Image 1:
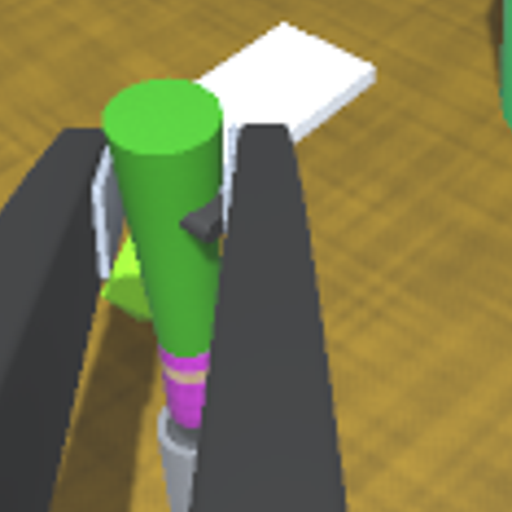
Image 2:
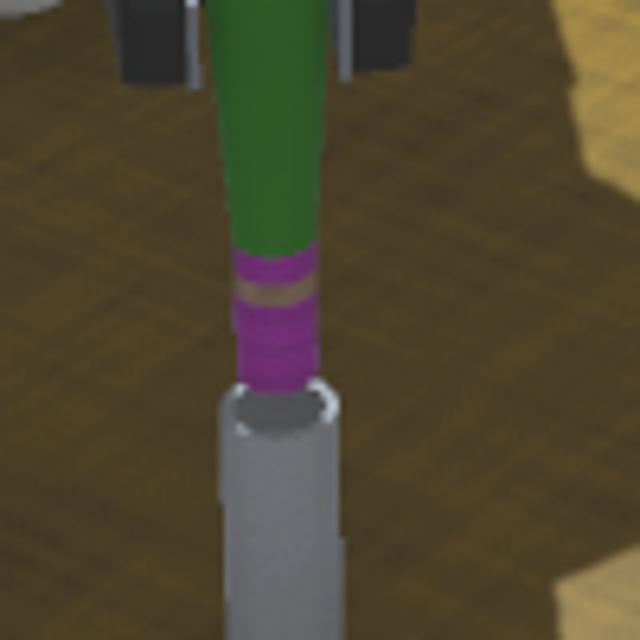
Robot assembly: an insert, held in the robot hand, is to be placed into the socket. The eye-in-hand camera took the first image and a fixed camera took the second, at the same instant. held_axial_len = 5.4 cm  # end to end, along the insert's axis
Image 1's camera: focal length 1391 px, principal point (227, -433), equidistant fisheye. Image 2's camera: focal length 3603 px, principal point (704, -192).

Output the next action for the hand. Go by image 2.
It's lined up and straight, so guide it straight in.
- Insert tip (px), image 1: (197, 406)
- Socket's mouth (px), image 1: (199, 424)
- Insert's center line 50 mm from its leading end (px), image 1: (165, 142)
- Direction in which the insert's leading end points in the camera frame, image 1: [0.06, 0.95, 0.30]
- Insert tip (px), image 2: (277, 372)
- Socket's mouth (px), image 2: (279, 406)
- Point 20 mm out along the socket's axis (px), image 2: (274, 234)
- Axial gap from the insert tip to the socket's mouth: 4.1 mm
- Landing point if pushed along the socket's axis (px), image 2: (278, 407)
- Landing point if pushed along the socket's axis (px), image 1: (199, 423)
